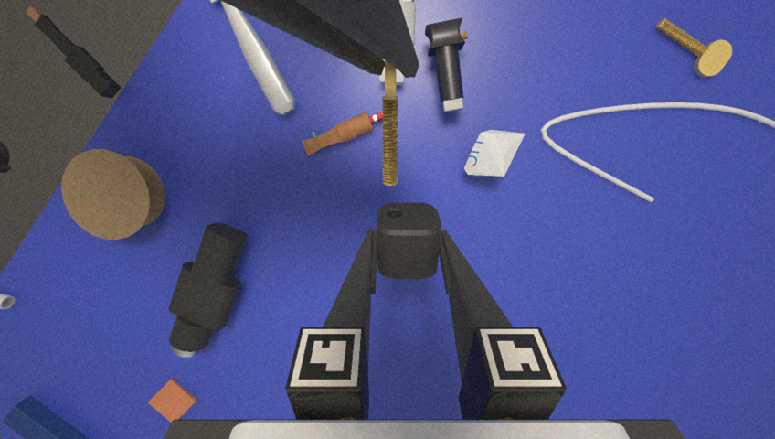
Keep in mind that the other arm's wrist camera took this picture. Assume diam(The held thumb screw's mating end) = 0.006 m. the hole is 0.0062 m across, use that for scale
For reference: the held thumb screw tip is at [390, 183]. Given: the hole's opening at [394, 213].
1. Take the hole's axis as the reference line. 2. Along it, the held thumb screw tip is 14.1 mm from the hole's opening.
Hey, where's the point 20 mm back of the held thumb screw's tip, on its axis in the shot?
[390, 131]
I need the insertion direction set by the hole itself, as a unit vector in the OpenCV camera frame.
[0.00, 0.85, 0.53]
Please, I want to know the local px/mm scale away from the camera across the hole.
1.2
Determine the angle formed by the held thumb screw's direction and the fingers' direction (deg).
56
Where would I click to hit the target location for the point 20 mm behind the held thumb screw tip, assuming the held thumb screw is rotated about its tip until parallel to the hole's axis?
[390, 132]
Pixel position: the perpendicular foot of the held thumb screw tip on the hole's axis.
[395, 182]
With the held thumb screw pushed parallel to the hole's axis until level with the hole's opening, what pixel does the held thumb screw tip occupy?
[390, 213]
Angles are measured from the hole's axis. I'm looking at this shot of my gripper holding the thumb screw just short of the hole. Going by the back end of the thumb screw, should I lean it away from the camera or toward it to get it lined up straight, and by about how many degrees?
Toward the camera, 3°
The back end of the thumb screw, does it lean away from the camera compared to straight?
Yes
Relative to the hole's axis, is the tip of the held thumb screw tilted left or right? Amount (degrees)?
0°
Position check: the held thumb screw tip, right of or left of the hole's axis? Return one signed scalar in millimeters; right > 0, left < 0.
-2.0
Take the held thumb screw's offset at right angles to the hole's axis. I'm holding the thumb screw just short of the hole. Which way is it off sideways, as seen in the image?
Left.
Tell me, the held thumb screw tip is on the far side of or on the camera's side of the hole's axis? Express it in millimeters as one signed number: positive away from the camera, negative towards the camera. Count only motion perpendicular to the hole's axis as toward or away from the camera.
-0.3
